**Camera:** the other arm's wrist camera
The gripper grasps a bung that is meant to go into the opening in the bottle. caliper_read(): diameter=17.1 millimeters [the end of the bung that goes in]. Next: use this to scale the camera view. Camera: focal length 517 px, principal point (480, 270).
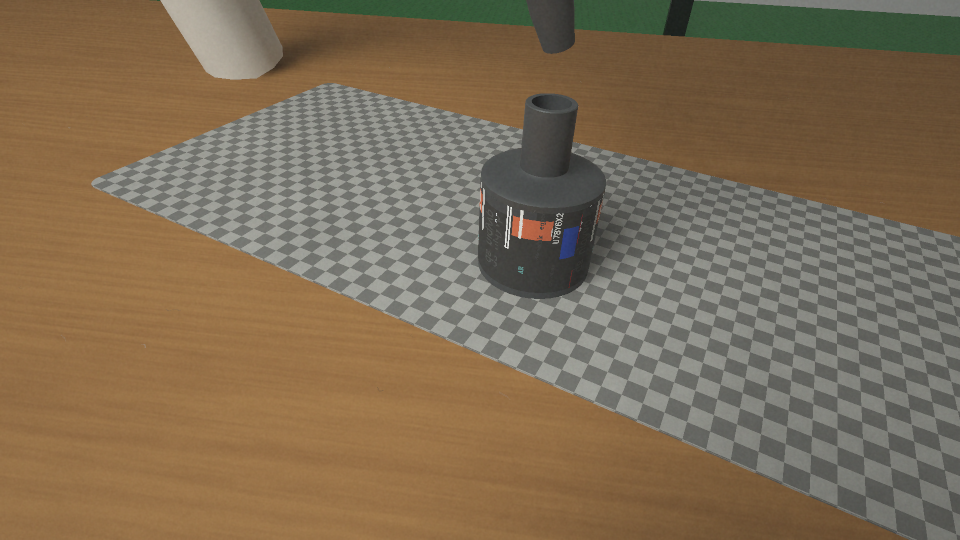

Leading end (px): (558, 45)
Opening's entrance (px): (551, 102)
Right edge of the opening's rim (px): (572, 104)
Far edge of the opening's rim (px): (552, 95)
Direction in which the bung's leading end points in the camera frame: [0.29, 0.65, 0.70]
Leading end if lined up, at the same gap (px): (558, 45)
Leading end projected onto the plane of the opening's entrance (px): (551, 102)
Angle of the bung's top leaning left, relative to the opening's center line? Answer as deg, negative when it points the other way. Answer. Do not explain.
17
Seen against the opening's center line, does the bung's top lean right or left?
Left
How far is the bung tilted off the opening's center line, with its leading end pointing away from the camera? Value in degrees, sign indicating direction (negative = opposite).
11
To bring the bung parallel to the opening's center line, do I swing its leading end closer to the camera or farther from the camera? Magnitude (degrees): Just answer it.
11° closer
